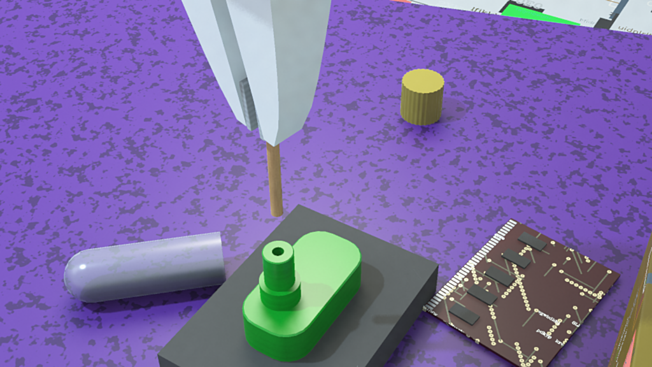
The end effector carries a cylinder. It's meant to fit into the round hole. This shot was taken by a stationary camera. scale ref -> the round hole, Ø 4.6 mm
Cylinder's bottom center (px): [277, 212]
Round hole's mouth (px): [278, 251]
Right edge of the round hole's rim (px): [284, 251]
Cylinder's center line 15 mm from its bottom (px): [275, 181]
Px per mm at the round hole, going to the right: 2.7
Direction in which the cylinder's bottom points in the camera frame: [0.01, 0.75, 0.66]
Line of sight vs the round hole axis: 44 degrees
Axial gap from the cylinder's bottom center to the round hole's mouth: 19.5 mm
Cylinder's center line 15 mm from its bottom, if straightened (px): [275, 181]
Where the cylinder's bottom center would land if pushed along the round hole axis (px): [279, 250]

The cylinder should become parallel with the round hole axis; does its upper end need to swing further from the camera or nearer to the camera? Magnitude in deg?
0 degrees
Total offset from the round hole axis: 0.6 mm
